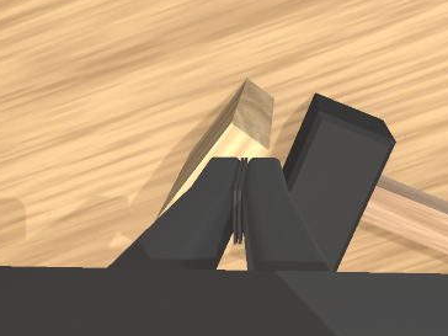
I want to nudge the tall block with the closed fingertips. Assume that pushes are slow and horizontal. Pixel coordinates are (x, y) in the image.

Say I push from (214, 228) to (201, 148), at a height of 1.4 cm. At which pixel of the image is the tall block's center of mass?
(222, 151)

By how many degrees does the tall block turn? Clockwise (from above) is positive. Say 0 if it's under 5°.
23
